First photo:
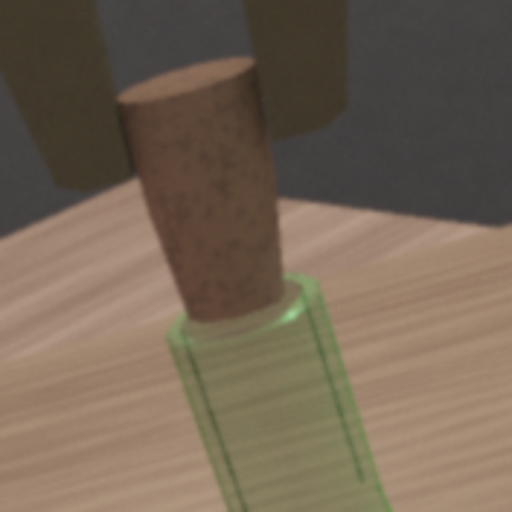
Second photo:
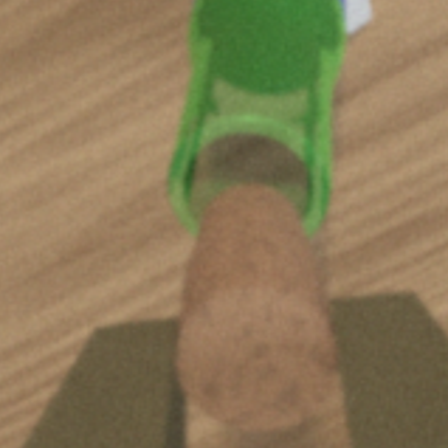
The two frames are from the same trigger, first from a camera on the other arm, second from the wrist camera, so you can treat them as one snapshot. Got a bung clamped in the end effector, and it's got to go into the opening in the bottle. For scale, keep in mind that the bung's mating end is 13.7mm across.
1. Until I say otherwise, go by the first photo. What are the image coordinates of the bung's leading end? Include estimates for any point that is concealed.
(236, 304)
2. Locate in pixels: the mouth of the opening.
(240, 308)
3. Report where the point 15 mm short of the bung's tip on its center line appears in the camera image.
(205, 167)
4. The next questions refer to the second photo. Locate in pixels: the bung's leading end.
(250, 229)
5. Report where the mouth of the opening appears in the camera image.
(247, 190)
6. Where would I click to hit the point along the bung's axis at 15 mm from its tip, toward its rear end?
(254, 305)
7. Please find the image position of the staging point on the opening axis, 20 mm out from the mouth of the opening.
(234, 303)
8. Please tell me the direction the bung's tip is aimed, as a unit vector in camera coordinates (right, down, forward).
[0.04, -0.23, 0.97]
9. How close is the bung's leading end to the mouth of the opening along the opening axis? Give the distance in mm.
1.9 mm
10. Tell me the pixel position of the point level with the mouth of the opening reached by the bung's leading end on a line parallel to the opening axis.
(251, 219)
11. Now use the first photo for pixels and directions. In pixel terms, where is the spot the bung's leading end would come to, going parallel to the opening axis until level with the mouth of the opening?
(241, 319)
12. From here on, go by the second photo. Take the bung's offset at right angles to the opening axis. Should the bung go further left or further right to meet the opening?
left
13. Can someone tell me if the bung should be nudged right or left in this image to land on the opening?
It should be nudged left.
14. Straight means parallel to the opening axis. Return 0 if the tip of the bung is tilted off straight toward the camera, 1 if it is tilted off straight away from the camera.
1
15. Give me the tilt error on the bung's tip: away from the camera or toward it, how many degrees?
Away from the camera, 4.8°
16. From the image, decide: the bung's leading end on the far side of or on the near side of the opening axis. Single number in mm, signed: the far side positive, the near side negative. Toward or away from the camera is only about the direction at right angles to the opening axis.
3.5
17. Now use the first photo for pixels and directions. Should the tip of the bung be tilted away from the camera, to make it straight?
Yes
